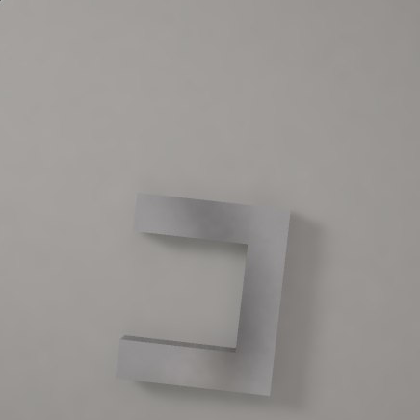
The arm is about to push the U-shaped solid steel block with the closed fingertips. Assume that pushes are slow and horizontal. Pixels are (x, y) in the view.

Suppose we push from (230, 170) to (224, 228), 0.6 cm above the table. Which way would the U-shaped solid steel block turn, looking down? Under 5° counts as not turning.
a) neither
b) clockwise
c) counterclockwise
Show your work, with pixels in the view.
In the view, it goes mostly down.
The center of mass is at (219, 294).
The push's line passes through the center of mass.
Pushing down, through the center of mass, slides it with almost no turn.
Answer: a
